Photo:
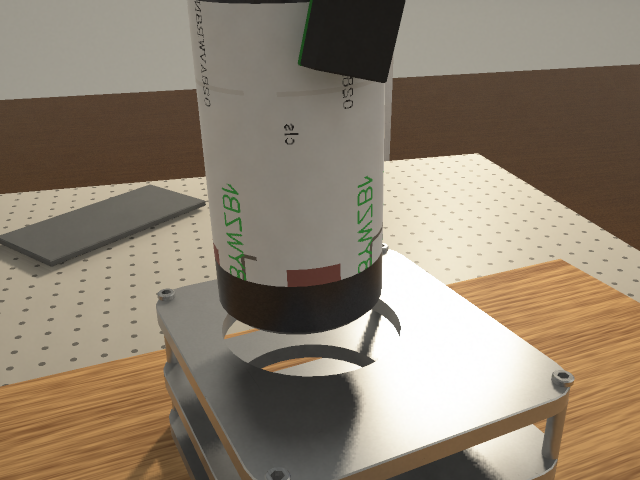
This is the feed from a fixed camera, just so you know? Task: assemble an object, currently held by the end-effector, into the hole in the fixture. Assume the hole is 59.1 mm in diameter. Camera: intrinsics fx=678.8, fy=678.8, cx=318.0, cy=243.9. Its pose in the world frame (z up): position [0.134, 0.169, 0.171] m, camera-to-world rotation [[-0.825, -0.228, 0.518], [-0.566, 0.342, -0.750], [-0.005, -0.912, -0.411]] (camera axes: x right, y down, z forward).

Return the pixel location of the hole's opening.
(311,324)

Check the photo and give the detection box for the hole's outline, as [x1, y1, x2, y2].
[222, 283, 400, 376]

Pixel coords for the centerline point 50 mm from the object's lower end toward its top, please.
(293,140)

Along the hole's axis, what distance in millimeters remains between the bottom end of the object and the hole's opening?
14 mm

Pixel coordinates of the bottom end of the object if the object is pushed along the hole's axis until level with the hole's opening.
(301,331)

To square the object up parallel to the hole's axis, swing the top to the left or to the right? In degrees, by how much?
Right, 1°

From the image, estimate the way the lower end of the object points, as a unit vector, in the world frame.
[0.00, -0.04, -1.00]

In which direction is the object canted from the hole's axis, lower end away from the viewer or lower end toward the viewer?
Away

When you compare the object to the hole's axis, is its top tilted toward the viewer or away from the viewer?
Toward

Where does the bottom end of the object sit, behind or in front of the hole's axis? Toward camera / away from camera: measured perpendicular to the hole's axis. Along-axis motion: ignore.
In front

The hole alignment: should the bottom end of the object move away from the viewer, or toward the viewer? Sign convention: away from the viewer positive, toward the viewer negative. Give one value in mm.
4

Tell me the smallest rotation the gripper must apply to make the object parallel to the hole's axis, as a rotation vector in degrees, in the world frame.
[2, 0, 0]

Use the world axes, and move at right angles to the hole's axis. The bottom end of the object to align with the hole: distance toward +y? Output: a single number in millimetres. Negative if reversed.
-5
